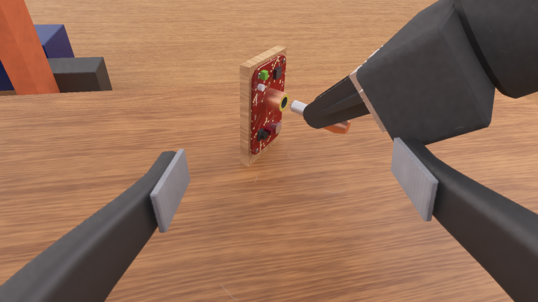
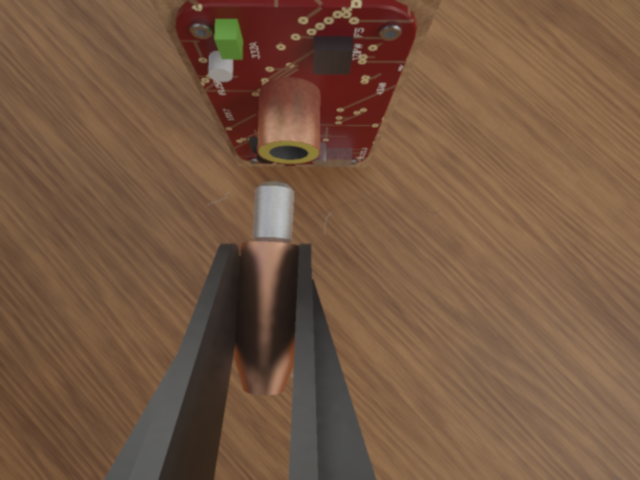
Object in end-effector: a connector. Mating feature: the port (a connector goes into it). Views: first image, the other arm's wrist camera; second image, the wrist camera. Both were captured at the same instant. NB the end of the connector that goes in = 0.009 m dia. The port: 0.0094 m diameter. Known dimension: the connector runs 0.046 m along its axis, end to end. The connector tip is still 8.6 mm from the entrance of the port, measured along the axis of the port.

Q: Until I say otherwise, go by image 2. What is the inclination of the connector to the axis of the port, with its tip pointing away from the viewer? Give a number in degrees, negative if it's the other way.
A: -1.8
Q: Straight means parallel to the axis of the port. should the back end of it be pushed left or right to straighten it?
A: right
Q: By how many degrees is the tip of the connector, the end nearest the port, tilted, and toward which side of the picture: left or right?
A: 1.9° to the right
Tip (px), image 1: [292, 105]
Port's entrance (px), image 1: [284, 102]
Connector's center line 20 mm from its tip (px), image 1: [315, 114]
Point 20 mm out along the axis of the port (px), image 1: [306, 110]
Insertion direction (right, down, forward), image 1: [-0.84, -0.36, 0.40]
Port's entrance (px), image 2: [288, 153]
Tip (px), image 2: [275, 185]
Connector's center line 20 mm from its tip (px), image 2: [270, 271]
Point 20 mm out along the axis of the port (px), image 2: [287, 235]
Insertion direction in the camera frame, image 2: [0.01, -0.99, 0.14]
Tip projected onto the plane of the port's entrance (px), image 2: [275, 149]
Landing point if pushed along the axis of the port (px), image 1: [282, 101]
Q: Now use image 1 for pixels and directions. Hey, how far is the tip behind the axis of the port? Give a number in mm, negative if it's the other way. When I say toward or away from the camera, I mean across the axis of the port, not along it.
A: -3.7
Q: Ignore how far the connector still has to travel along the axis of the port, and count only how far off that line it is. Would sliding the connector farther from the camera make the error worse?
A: No
